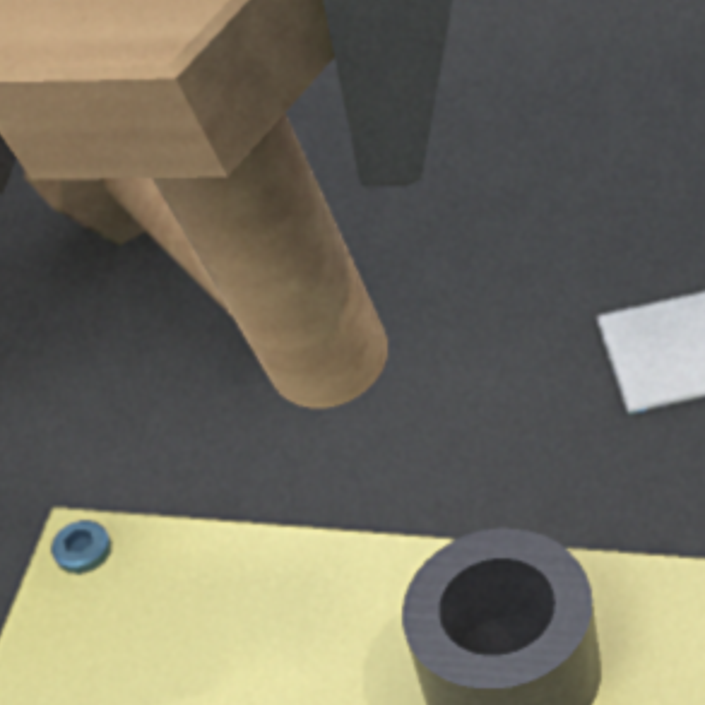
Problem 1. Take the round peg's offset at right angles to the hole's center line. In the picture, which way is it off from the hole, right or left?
left

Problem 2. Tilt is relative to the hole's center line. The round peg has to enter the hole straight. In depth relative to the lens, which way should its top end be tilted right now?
Away from the lens

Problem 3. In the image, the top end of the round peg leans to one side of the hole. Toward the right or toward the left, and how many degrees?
Toward the left, 6°
